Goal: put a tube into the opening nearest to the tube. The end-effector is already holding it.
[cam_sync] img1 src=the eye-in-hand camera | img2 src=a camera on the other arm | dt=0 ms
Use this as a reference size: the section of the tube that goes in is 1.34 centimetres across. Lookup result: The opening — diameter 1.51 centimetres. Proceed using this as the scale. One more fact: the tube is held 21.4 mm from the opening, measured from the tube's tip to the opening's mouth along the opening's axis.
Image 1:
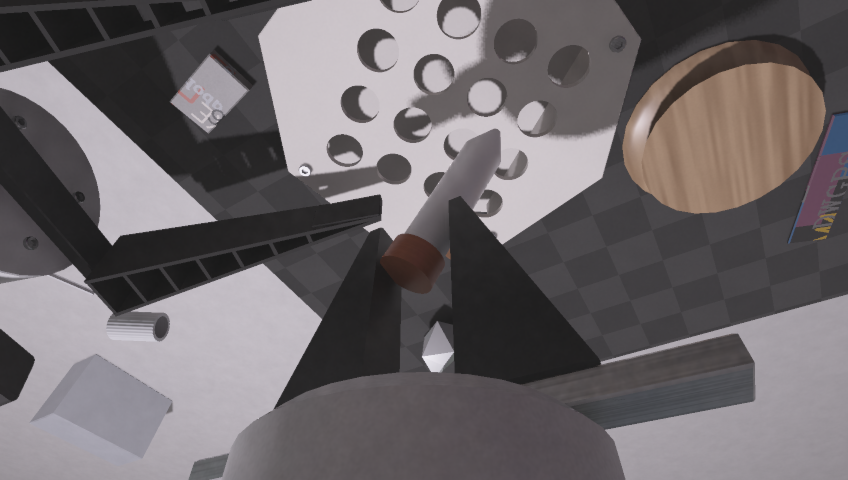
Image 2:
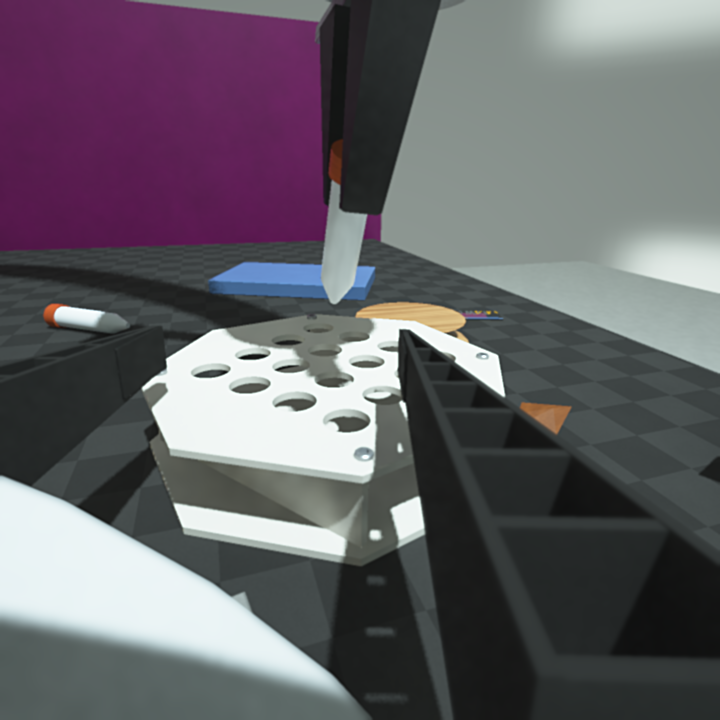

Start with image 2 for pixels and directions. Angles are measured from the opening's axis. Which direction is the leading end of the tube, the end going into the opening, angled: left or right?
left
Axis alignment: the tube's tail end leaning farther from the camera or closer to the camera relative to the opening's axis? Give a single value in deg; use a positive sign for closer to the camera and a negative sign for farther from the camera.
29
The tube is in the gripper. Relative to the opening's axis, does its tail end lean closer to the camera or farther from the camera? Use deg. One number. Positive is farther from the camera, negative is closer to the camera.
-29
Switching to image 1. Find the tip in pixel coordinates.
(496, 132)
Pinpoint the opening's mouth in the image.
(486, 97)
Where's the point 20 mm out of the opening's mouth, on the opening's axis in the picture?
(490, 120)
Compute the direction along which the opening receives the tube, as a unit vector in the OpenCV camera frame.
[0.05, -0.63, 0.77]
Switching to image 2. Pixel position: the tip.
(334, 301)
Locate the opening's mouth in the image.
(325, 350)
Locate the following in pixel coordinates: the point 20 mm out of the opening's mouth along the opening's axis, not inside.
(324, 305)
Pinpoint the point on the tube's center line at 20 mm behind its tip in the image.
(339, 263)
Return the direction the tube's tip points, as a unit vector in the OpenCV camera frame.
[-0.15, 0.63, 0.76]
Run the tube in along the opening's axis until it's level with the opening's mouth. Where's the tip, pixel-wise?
(334, 348)
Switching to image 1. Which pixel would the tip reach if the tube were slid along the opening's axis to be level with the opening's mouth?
(491, 107)
